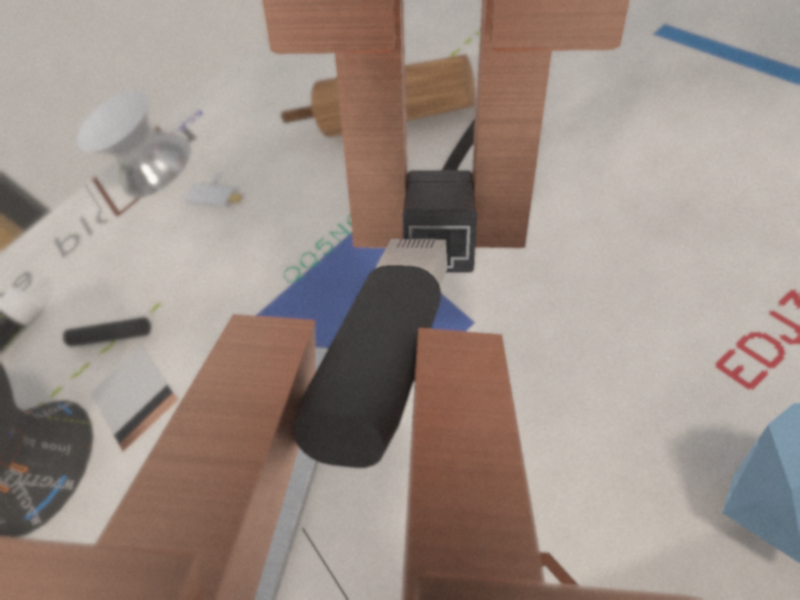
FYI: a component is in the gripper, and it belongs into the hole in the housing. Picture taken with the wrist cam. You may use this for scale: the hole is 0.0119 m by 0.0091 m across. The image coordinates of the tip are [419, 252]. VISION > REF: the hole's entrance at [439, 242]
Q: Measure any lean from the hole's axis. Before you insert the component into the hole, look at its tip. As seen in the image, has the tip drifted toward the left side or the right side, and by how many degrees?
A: The right side, 10 degrees
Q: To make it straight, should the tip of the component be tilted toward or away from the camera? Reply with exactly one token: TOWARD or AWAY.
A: AWAY
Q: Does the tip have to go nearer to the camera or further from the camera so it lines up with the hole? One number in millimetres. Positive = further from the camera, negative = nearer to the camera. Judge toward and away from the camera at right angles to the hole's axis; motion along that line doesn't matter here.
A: -0.5
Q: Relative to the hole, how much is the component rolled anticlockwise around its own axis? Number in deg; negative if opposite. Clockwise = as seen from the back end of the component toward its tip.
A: 5
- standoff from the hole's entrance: 4.0 mm
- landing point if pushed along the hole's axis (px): [419, 244]
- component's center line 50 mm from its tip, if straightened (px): [409, 412]
